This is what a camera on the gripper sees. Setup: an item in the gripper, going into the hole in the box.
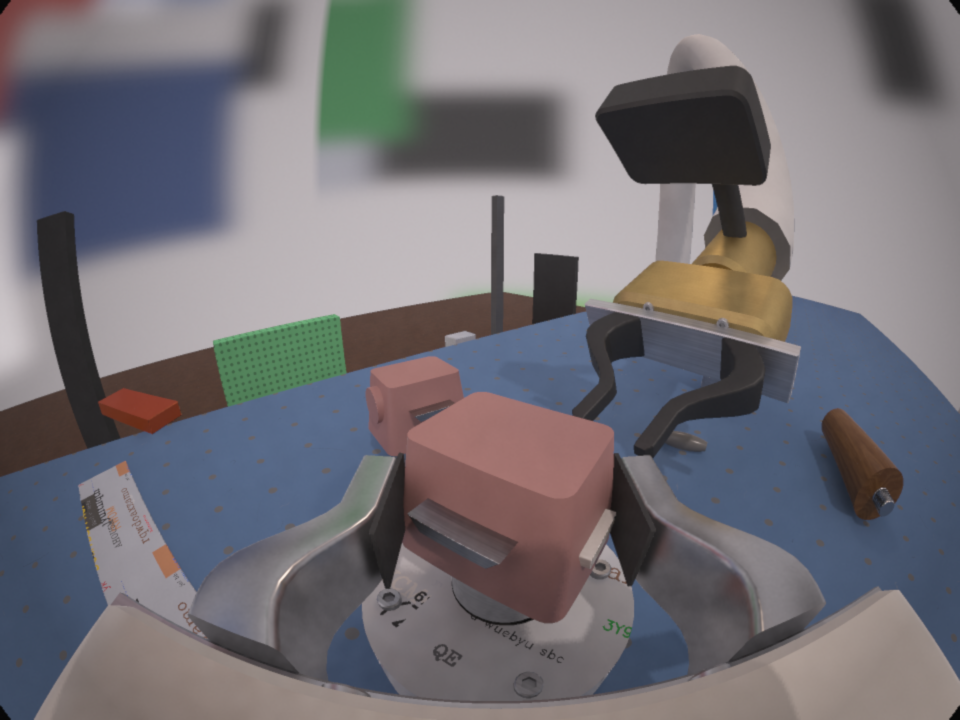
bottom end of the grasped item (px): (504, 581)
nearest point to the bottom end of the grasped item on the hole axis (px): (506, 577)
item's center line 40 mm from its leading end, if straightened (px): (511, 471)
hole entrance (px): (505, 580)
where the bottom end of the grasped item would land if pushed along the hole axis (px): (504, 585)
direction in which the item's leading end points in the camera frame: [0.00, 0.94, 0.34]
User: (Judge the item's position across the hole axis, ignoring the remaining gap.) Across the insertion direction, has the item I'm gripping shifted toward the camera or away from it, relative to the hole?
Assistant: It has shifted toward the camera.
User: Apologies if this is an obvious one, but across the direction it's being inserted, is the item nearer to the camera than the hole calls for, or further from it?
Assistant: nearer
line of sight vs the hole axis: 36°
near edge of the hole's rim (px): (502, 625)
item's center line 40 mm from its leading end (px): (511, 471)
